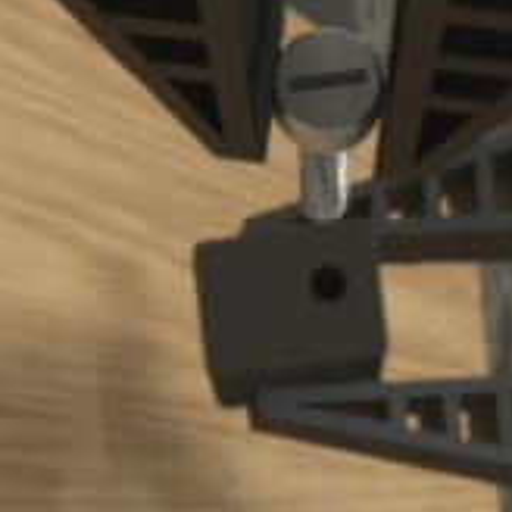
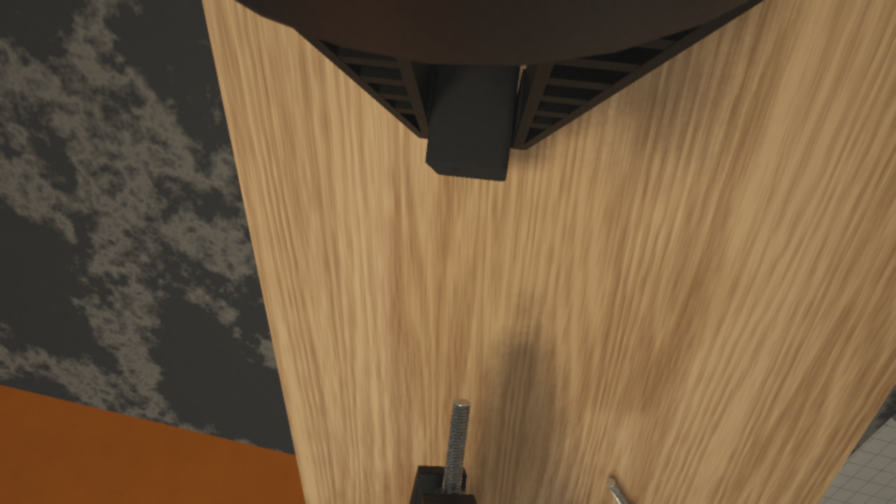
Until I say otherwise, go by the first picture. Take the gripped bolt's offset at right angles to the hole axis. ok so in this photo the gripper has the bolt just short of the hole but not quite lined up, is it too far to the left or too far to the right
too far to the left

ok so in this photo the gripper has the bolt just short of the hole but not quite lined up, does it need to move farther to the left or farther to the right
farther to the right

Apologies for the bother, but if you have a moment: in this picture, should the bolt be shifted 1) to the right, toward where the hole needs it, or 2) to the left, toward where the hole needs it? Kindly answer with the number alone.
1

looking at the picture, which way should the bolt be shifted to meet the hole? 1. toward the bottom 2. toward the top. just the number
2

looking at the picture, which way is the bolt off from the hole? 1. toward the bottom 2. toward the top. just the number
1

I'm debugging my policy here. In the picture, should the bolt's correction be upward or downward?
Upward
